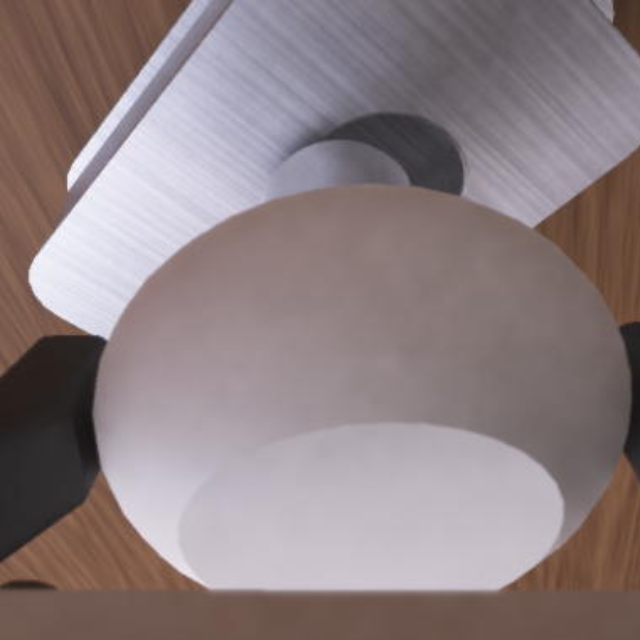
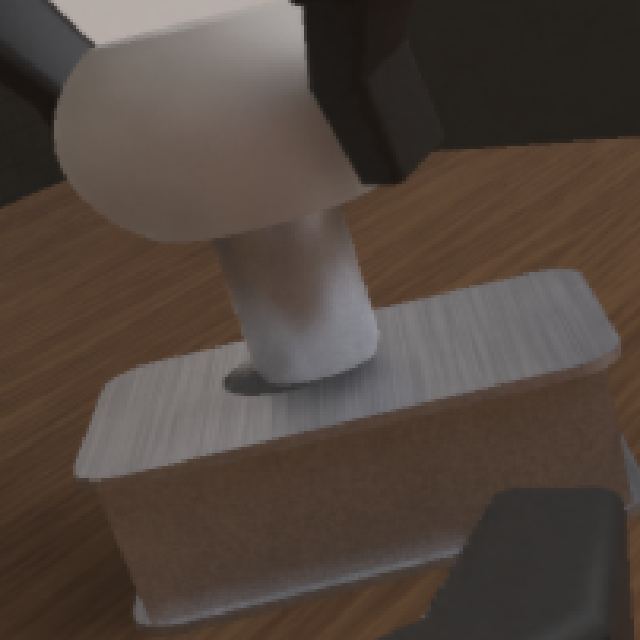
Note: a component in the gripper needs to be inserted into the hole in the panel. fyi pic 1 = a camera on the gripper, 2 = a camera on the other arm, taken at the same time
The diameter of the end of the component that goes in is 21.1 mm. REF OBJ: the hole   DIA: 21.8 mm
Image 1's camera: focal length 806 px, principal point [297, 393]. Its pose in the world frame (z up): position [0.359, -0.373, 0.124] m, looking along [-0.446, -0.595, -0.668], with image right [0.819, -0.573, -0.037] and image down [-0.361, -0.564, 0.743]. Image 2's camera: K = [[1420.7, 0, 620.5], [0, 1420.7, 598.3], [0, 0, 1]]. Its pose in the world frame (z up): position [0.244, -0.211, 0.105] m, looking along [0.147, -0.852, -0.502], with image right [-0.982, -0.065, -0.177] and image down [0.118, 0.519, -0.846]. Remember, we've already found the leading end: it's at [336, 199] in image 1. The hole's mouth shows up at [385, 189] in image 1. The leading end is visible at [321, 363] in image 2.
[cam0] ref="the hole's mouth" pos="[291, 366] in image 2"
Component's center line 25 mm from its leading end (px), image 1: [348, 326]
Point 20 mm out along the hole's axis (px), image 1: [391, 283]
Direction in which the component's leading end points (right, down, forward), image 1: [-0.03, -0.76, 0.65]
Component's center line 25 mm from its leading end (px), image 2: [273, 213]
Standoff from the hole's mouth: 0.8 mm
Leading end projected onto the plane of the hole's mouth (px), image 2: [322, 367]
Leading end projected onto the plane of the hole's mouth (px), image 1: [336, 196]
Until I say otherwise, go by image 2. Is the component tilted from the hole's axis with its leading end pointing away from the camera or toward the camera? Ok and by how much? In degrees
Toward, 3.9°
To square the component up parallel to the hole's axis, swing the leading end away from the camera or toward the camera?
Away
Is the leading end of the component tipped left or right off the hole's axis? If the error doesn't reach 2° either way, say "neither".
neither
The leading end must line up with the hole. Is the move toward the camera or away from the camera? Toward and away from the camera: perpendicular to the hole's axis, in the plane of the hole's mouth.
Away
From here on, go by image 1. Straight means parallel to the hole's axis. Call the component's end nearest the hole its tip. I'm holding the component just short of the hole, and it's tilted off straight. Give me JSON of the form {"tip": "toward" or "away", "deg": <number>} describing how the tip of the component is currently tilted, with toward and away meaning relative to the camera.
{"tip": "toward", "deg": 1.9}
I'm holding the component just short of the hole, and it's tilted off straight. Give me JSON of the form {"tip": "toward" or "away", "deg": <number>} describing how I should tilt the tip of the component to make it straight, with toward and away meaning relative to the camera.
{"tip": "away", "deg": 1.9}
